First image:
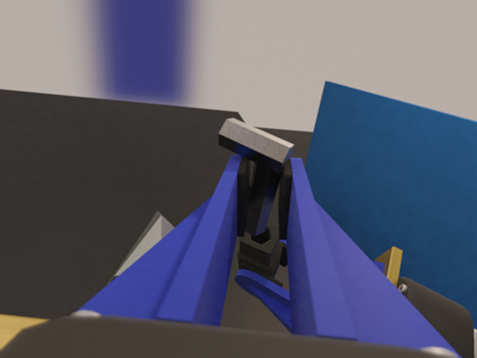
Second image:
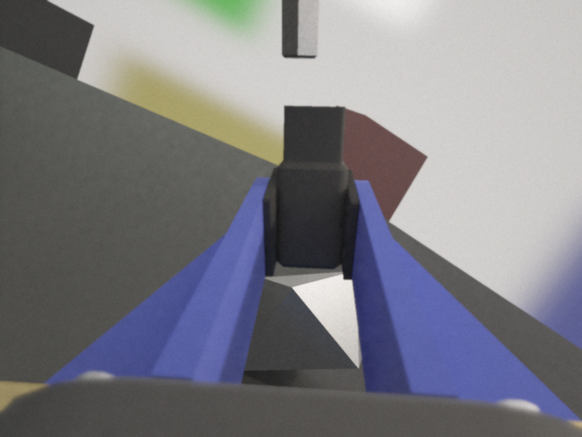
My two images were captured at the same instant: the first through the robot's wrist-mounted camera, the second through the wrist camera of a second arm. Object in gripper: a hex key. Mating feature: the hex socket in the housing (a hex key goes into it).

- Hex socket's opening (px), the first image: (260, 234)
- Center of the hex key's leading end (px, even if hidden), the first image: (254, 226)
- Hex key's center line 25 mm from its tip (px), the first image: (261, 193)
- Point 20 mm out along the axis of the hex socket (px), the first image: (261, 209)
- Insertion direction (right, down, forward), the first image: [0.03, 0.65, 0.75]
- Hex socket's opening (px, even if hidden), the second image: (314, 107)
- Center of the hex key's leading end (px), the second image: (299, 58)
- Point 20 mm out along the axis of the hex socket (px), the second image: (318, 19)
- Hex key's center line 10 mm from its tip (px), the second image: (300, 12)
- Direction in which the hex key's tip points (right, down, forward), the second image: [-0.01, 0.92, 0.40]
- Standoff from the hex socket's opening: 11.6 mm
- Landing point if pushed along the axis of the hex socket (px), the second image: (298, 107)
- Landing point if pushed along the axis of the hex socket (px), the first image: (253, 240)
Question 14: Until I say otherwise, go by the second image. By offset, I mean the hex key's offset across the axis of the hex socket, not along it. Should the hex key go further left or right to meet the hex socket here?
right
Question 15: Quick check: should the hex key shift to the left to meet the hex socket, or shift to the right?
It should shift to the right.
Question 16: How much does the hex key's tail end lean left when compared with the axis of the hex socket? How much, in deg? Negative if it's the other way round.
0
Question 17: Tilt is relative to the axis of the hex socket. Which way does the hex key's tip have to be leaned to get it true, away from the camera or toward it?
Toward
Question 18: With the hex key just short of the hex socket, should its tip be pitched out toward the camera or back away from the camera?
Out toward the camera
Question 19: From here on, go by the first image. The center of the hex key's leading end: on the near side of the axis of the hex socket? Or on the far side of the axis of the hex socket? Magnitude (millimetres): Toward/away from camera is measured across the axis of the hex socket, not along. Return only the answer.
3.3 mm to the near side
